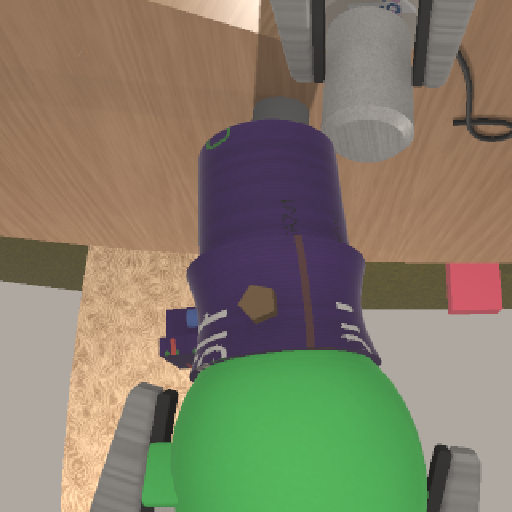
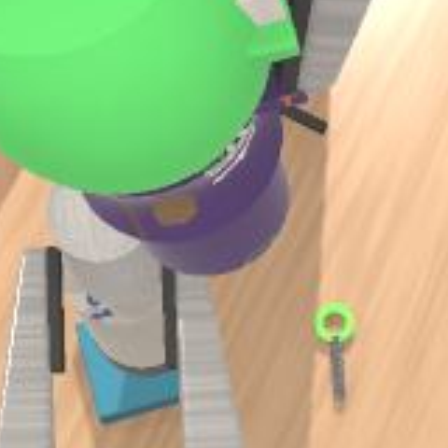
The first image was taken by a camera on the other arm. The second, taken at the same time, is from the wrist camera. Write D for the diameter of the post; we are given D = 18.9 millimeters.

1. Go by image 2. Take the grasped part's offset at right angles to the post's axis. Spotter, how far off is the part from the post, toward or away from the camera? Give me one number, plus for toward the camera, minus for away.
+7 mm
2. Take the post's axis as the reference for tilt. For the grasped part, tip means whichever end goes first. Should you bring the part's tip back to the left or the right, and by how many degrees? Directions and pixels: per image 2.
The left, 9°
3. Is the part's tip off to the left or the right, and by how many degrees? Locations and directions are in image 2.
The right, 9°
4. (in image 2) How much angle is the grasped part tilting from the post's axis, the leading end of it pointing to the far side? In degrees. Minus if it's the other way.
-2
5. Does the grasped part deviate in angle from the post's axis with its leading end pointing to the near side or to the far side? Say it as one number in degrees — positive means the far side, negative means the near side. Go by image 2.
-2
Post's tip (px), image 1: (367, 142)
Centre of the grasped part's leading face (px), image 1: (267, 159)
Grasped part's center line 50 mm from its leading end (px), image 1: (291, 426)
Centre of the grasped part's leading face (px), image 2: (209, 199)
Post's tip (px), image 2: (98, 204)
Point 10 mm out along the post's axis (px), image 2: (89, 182)
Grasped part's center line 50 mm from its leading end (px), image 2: (123, 52)
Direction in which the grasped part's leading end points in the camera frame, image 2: [0.29, 0.42, 0.86]
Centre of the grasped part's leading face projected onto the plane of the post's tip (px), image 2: (211, 213)
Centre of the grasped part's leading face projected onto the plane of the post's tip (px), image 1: (270, 131)
